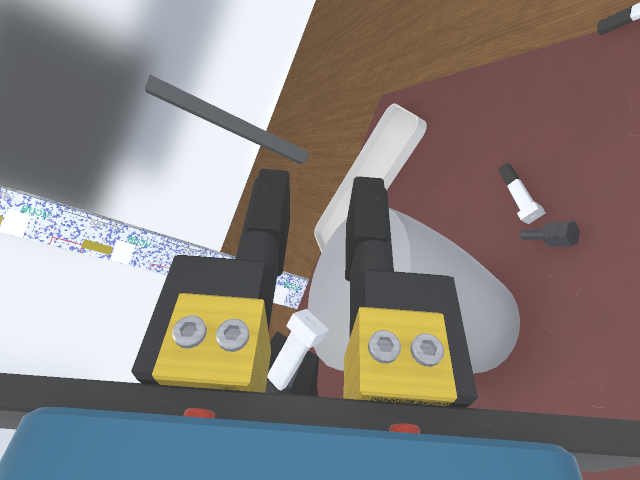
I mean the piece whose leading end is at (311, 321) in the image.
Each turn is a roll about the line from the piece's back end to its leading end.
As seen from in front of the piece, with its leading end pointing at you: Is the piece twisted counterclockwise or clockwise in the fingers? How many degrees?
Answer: clockwise, 17°
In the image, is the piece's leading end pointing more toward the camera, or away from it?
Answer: toward
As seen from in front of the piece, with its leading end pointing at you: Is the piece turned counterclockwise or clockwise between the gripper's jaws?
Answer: clockwise
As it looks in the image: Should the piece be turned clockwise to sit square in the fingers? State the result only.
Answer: no
